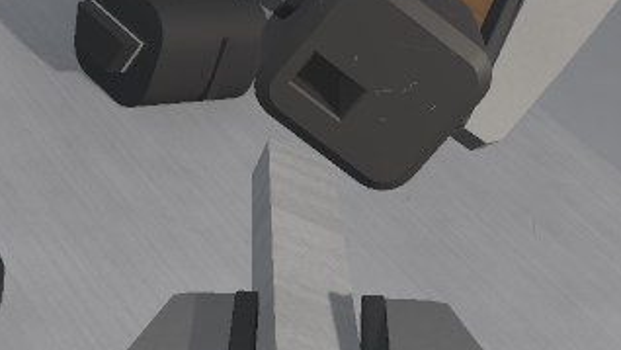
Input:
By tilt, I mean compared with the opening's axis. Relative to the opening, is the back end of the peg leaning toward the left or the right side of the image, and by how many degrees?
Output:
Toward the right side, 2.7 degrees
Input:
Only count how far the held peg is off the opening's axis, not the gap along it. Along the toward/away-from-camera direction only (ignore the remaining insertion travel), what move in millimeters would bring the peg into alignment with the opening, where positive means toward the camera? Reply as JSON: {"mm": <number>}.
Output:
{"mm": 1}
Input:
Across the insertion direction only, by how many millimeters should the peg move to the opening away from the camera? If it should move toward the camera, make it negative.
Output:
-1 mm
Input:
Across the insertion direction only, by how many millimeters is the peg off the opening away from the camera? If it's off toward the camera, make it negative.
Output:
+1 mm
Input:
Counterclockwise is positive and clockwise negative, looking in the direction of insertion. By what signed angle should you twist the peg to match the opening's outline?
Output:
-14.5°
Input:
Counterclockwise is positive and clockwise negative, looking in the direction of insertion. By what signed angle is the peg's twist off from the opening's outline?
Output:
+14.5°
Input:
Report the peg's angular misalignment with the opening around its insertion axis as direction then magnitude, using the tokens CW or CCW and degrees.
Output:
CCW 14.5
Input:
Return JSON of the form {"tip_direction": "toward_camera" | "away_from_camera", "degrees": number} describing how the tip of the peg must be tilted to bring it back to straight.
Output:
{"tip_direction": "toward_camera", "degrees": 2.3}
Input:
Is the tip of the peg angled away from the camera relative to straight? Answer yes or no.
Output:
yes
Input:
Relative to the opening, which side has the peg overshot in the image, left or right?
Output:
Left
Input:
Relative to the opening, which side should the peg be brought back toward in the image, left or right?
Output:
Right
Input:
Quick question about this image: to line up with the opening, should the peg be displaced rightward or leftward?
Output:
It should be displaced rightward.
